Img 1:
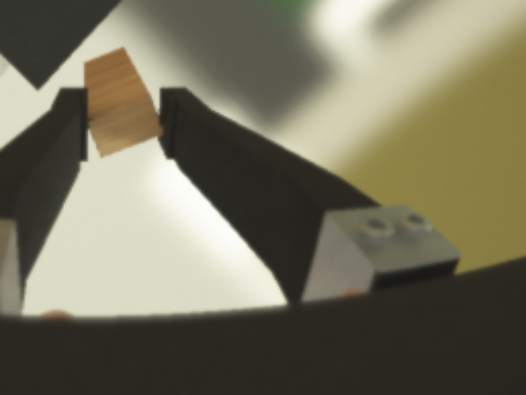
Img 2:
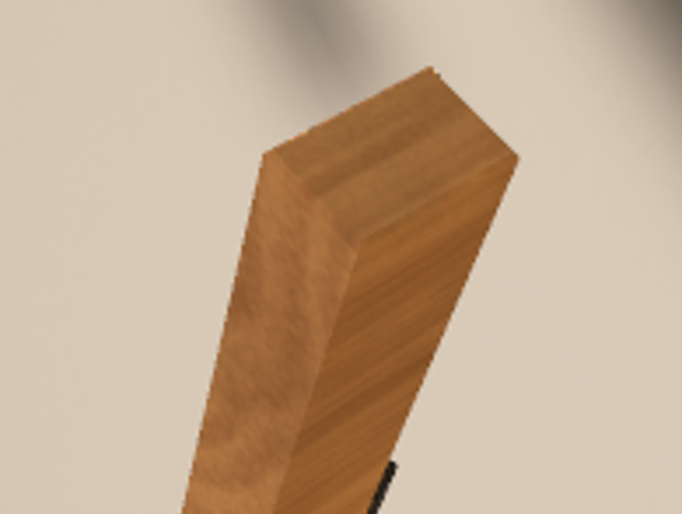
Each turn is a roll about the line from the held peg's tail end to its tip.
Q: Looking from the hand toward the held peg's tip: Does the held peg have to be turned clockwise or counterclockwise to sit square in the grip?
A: clockwise
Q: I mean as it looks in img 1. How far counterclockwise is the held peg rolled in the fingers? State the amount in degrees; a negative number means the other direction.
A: 22
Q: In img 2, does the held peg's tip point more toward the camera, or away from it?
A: toward
